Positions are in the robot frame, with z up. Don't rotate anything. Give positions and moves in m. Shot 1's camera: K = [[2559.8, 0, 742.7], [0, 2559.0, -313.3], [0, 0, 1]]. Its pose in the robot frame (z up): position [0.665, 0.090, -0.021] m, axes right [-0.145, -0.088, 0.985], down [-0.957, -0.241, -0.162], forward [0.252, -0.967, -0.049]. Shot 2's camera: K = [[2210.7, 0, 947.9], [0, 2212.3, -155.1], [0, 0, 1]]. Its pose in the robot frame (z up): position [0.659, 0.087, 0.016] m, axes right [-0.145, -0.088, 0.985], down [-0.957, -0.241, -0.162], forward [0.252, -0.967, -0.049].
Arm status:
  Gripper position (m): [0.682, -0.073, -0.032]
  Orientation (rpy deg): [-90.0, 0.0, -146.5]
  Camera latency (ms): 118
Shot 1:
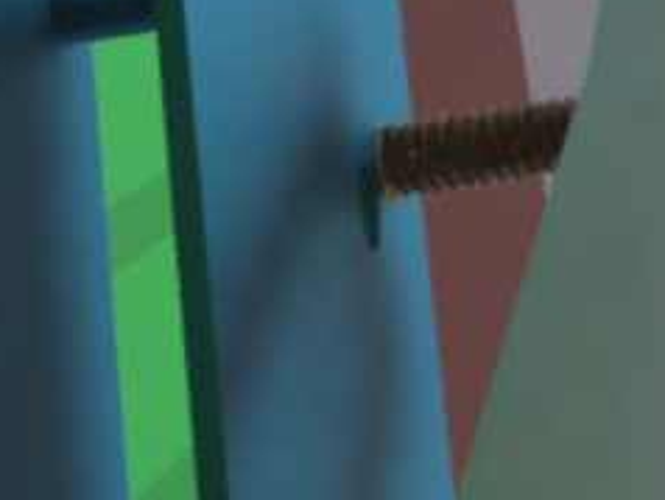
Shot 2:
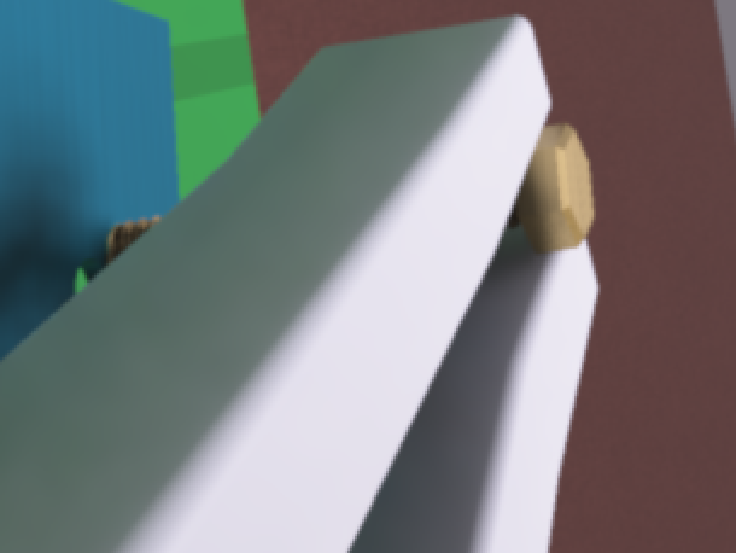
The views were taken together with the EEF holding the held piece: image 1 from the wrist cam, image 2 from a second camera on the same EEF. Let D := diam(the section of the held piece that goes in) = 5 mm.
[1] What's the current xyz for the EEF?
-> [0.682, -0.073, -0.032]
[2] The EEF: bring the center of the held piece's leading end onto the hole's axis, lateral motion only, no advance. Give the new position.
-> [0.679, -0.069, -0.032]
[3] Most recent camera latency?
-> 118 ms
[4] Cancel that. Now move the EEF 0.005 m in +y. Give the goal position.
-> [0.682, -0.068, -0.032]
